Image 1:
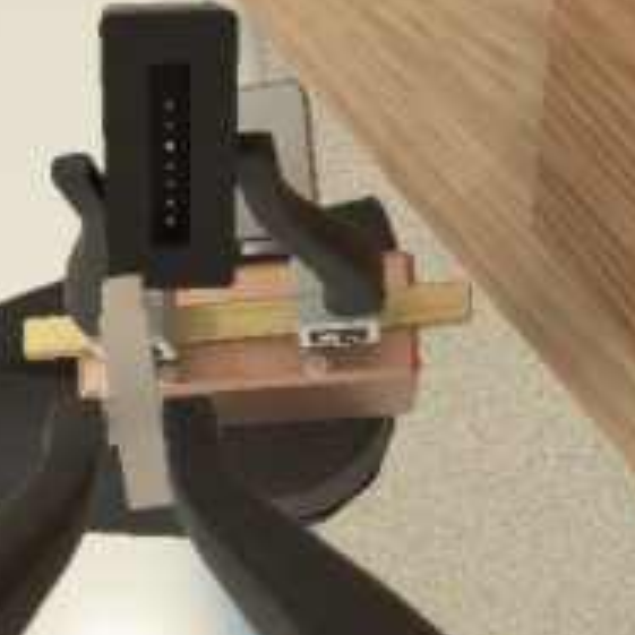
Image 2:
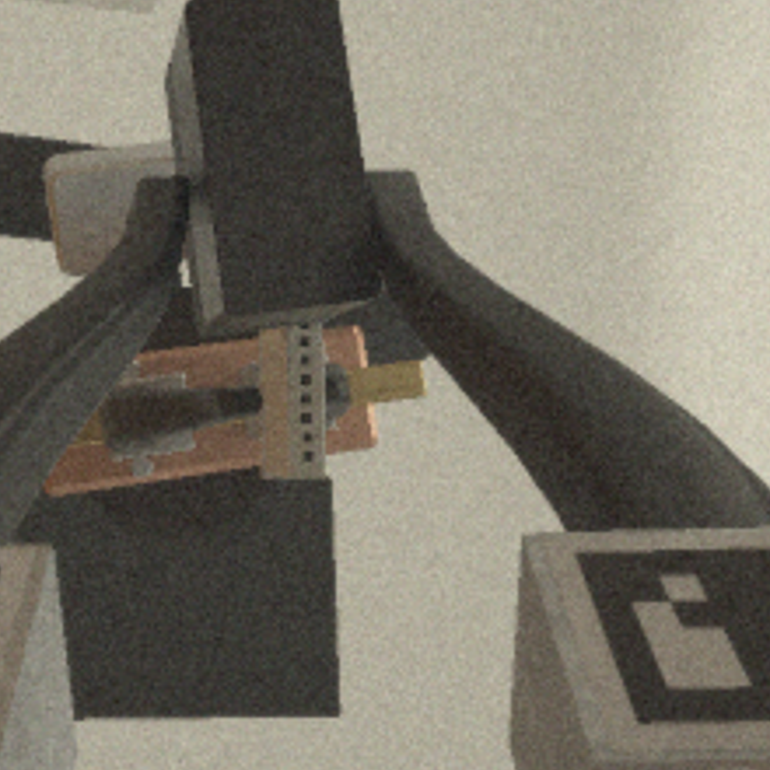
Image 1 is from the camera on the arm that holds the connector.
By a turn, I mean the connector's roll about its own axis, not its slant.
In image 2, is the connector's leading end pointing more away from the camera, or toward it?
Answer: Toward
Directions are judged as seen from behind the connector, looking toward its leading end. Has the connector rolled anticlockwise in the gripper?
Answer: Yes
